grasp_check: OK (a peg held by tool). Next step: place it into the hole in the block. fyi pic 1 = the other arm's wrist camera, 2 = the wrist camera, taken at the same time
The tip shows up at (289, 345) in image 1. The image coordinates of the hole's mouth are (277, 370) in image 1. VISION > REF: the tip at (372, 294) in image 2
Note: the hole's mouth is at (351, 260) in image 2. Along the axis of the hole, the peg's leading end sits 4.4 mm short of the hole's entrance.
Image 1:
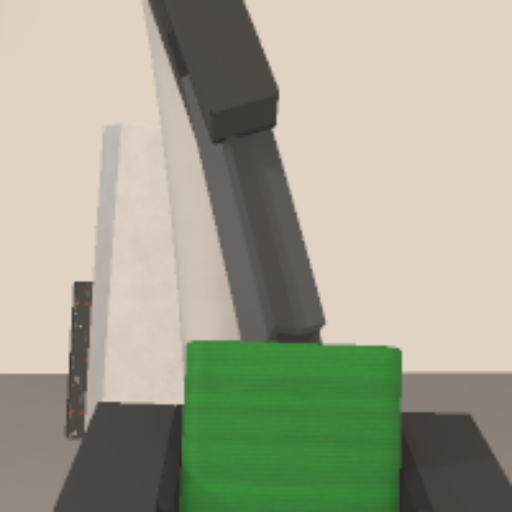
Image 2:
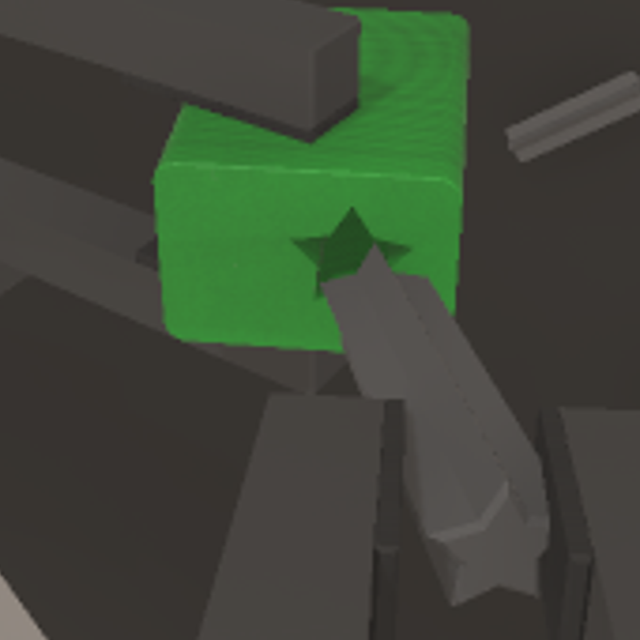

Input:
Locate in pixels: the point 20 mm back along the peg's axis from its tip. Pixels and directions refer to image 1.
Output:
(263, 238)

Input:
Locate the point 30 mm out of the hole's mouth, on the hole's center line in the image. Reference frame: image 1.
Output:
(281, 183)

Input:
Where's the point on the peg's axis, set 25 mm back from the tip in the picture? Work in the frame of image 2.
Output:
(417, 383)

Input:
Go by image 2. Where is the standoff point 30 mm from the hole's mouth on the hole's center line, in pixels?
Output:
(326, 414)

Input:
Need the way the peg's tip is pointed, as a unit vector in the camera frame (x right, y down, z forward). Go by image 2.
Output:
[-0.16, -0.40, 0.90]

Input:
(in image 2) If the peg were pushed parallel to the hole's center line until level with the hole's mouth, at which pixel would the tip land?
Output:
(375, 274)

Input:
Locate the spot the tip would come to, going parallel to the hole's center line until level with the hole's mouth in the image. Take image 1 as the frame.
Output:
(288, 373)

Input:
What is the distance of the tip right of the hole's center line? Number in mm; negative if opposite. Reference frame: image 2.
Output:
3.3

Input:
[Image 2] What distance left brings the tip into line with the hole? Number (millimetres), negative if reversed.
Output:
3.3

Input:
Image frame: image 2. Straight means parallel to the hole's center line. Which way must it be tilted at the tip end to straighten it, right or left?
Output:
right

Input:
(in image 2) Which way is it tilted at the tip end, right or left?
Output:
left

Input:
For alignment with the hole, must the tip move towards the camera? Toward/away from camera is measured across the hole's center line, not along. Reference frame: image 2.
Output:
Yes

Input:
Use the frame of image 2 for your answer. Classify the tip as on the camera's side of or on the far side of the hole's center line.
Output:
Far side

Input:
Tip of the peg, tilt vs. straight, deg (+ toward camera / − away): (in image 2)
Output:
-14.7°

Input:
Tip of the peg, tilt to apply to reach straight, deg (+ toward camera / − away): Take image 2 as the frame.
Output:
14.7°

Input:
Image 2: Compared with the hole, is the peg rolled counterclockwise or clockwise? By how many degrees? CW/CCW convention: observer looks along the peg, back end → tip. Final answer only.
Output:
Clockwise, 0.6°
